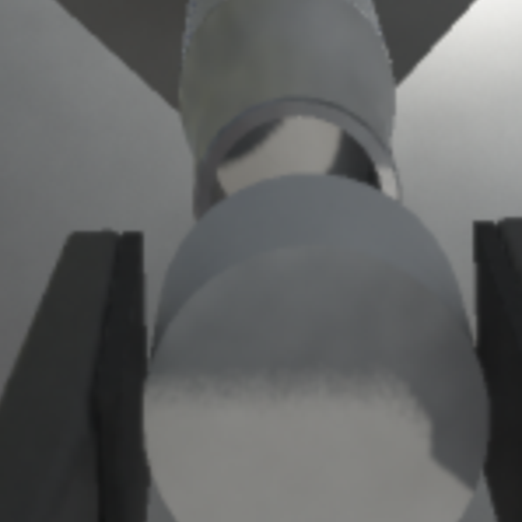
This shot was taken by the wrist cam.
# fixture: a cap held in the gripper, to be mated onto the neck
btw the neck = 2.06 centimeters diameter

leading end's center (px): [310, 326]
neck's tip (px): [297, 202]
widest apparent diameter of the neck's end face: 201 px
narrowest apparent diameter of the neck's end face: 199 px
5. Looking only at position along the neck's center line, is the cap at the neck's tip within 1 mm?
no
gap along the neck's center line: 30 mm
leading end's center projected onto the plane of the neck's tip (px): [296, 184]
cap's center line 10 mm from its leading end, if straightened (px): [316, 389]
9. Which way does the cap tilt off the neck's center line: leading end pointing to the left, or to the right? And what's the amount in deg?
right, 1.2°
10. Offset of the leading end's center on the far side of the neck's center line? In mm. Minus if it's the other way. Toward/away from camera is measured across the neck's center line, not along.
-2
